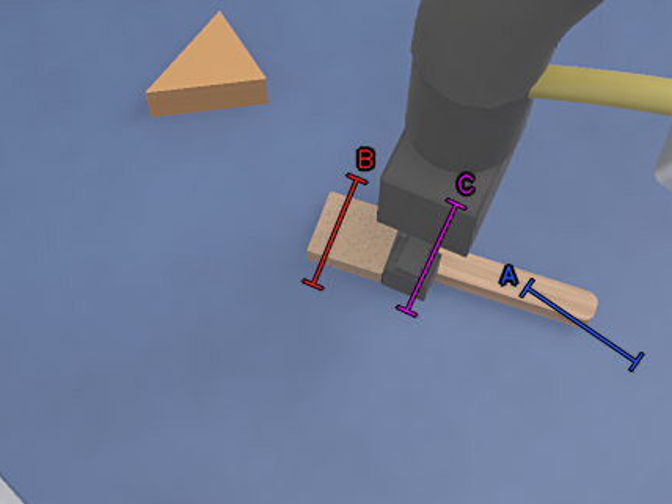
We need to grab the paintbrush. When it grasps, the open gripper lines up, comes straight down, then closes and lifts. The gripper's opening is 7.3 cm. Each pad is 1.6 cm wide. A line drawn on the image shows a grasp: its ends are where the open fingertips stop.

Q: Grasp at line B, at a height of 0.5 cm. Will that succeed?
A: Yes.
